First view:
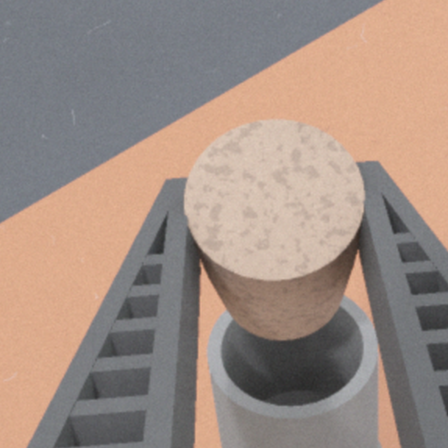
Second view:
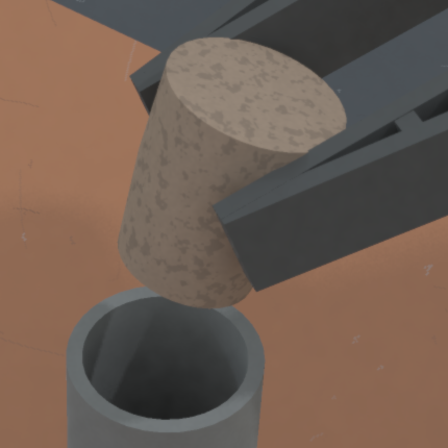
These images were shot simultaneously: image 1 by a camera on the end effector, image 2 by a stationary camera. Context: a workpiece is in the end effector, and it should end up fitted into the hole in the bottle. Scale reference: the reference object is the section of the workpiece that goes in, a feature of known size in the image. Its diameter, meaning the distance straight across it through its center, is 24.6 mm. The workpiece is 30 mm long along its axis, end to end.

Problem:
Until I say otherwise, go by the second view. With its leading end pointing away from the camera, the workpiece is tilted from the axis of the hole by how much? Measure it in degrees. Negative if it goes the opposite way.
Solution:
-8
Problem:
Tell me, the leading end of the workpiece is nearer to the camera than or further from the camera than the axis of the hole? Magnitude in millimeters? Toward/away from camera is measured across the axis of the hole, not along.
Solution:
0 mm
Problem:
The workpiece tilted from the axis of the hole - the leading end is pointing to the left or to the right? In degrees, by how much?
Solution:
Left, 16 degrees
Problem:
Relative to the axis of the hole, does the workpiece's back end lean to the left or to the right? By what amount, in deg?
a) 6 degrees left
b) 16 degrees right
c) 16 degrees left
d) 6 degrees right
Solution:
b
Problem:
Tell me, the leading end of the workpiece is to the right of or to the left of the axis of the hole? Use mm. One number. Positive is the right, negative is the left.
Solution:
+2
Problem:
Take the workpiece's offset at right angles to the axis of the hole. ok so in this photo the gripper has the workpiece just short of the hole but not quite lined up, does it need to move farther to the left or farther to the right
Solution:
farther to the left
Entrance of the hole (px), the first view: (291, 346)
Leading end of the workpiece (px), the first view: (282, 280)
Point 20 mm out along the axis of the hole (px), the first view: (285, 272)
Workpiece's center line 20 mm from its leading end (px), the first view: (277, 228)
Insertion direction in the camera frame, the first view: [0.09, 0.73, 0.68]
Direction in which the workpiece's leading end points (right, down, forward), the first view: [0.07, 0.48, 0.87]
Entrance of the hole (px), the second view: (165, 356)
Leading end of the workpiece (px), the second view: (185, 260)
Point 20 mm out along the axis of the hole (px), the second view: (168, 264)
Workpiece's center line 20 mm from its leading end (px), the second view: (231, 153)
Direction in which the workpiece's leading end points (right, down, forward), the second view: [-0.27, 0.74, 0.61]
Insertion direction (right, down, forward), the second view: [0.02, 0.70, 0.71]
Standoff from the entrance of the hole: 21 mm
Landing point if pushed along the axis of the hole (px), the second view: (181, 355)
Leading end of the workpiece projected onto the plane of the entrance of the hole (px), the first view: (289, 357)
